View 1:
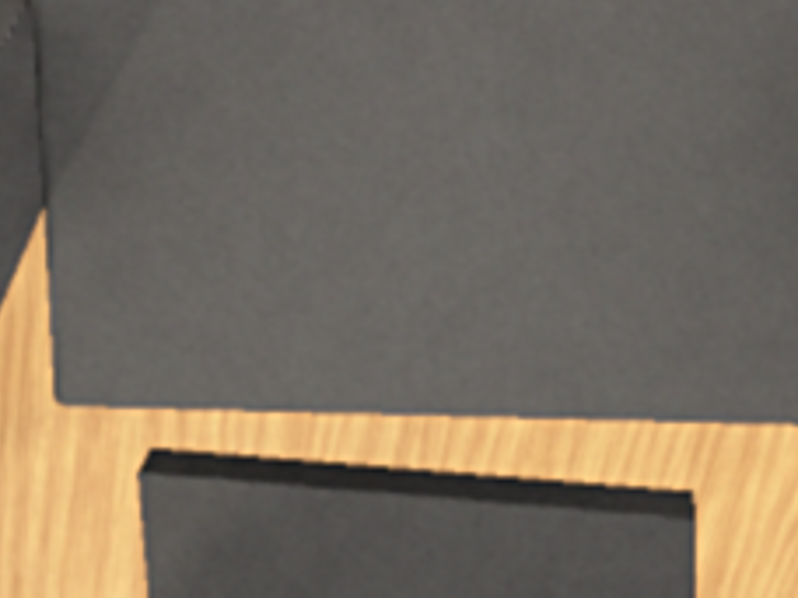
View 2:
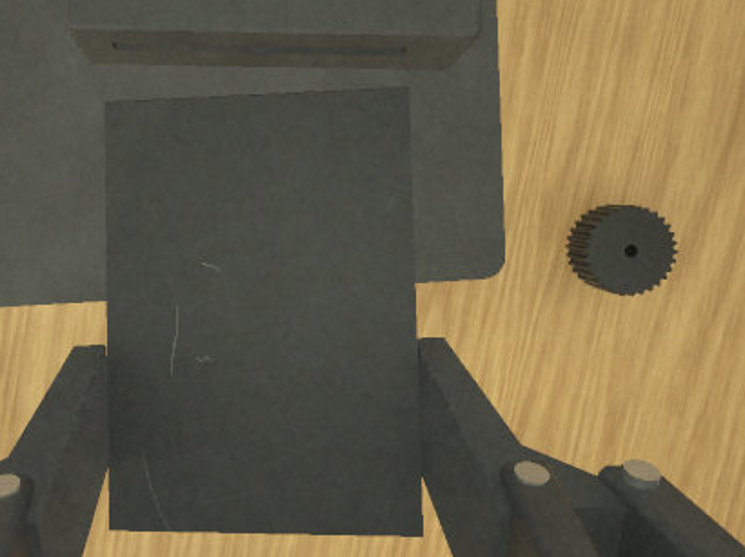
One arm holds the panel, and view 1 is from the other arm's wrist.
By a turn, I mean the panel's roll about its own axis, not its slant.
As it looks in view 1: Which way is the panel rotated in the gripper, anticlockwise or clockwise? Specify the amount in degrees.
clockwise, 7°
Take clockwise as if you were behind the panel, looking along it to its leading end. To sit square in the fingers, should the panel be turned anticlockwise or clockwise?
clockwise
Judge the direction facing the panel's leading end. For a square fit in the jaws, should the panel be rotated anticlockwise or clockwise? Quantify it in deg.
anticlockwise, 7°
